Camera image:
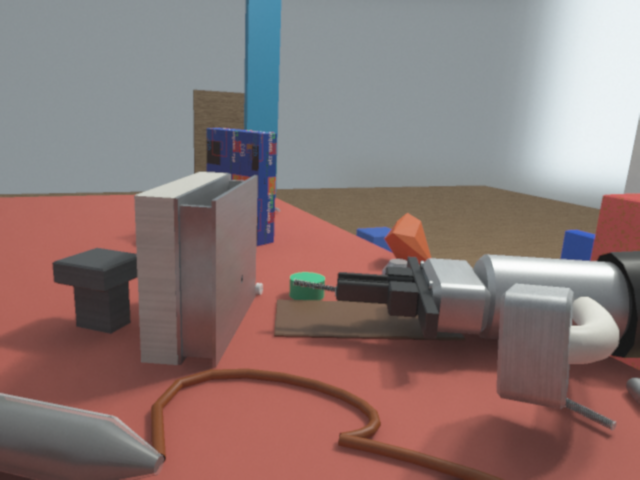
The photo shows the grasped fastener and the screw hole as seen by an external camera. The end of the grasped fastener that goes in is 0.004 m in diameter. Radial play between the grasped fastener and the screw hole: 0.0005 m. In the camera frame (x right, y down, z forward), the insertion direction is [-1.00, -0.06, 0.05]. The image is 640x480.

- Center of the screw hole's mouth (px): (242, 279)
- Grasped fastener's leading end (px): (294, 281)
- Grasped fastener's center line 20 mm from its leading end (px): (329, 288)
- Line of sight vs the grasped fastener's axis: 84.2°
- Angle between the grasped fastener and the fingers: 6.3°
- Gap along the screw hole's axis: 29.2 mm
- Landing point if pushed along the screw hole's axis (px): (242, 278)
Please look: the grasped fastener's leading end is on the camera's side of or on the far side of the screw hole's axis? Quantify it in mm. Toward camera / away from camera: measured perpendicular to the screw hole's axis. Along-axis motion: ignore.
Unclear from this view: somewhere between 3.0 mm to the camera's side and 9.0 mm to the far side. I'd look again from closer, or from another side.
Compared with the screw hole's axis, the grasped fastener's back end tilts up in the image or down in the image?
Down
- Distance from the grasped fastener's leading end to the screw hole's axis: 1.4 mm
